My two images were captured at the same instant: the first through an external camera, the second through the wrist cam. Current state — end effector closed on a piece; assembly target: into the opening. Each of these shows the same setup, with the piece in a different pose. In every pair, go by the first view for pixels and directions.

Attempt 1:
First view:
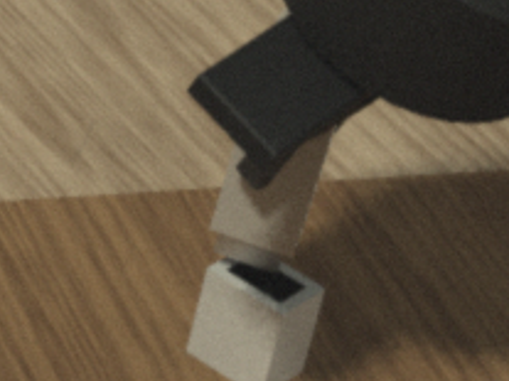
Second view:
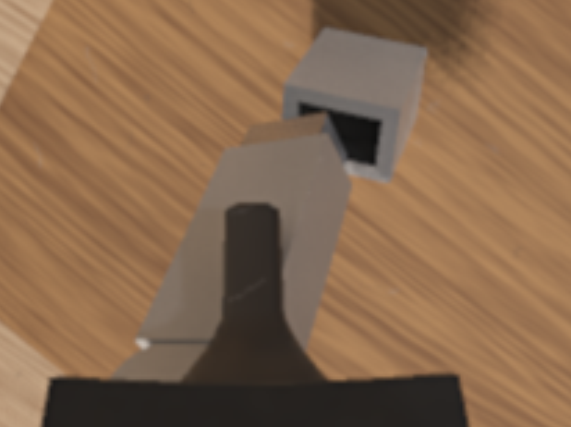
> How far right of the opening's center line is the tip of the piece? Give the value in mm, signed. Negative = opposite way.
-4.6
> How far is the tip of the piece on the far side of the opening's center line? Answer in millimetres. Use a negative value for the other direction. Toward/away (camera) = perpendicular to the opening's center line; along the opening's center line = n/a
2.7
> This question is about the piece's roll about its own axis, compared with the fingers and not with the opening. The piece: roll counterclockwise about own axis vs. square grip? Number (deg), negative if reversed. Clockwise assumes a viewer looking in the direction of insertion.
24
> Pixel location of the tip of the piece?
[250, 249]
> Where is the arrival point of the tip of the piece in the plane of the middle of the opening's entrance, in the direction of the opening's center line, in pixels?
[246, 265]

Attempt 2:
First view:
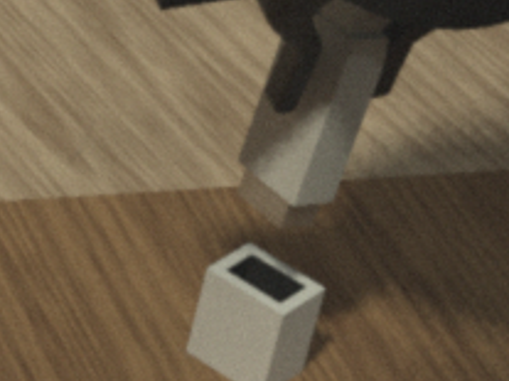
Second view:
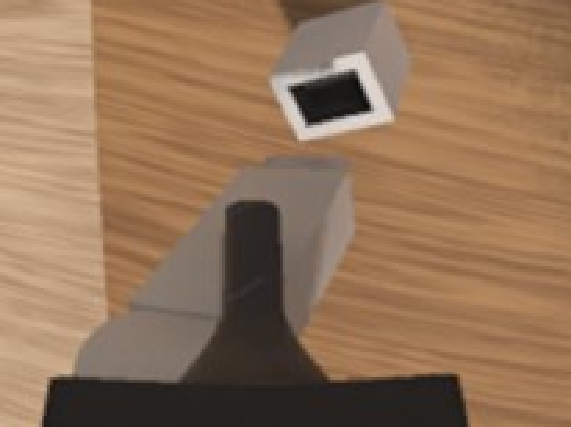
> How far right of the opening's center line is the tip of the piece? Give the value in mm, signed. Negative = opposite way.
-1.9
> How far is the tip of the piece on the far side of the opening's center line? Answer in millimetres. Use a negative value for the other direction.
-3.4
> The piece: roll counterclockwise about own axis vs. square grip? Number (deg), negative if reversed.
14
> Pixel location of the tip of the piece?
[274, 209]
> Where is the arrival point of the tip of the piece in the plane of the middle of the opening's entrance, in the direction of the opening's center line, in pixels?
[254, 285]
